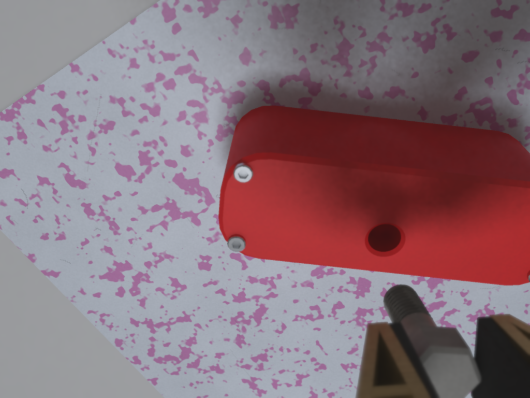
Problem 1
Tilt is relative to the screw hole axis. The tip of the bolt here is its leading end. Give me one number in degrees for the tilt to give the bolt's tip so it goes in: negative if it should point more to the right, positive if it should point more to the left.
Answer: -7.4°
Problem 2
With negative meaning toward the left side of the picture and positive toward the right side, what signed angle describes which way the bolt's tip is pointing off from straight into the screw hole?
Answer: -7.4°
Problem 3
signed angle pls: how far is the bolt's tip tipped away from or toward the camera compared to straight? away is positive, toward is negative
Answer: +7.7°
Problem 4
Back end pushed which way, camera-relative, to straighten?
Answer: Away from the camera.
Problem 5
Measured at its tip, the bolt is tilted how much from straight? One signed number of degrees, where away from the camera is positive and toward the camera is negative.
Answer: +7.7°
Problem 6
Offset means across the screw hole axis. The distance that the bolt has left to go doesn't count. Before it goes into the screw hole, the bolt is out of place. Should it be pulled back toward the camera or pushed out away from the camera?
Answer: Pulled back
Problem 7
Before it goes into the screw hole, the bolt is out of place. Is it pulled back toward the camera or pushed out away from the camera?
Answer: Pushed out
